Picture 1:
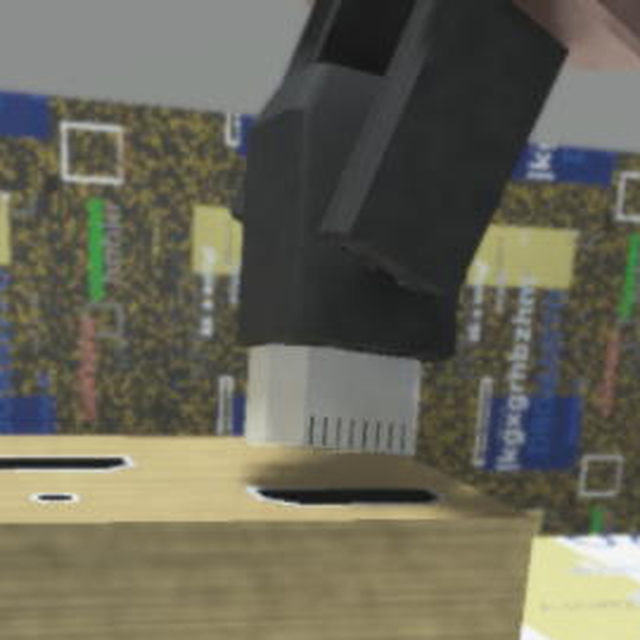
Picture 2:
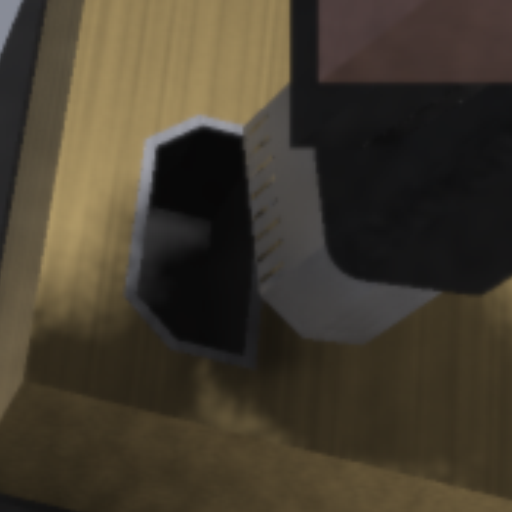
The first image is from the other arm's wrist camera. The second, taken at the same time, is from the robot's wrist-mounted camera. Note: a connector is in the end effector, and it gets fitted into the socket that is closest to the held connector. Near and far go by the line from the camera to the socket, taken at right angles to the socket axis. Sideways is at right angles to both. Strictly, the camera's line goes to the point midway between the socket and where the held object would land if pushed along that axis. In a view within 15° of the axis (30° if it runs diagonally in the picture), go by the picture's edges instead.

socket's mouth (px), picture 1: x=351, y=496
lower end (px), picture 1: x=338, y=451
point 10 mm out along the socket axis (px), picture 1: x=356, y=418
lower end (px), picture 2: x=298, y=218
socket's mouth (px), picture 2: x=200, y=232
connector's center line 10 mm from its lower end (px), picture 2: x=370, y=157
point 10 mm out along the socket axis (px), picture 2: x=247, y=162
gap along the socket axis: 5 mm
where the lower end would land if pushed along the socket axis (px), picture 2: x=274, y=249
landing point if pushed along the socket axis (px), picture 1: x=336, y=486
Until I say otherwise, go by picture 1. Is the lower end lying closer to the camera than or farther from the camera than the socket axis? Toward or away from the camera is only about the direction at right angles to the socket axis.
farther
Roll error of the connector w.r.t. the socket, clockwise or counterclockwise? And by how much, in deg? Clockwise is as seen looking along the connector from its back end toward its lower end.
13 degrees counterclockwise
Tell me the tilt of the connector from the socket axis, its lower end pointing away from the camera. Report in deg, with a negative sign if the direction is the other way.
-10
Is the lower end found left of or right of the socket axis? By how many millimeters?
2 mm left
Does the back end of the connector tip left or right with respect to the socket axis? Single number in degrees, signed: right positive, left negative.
1
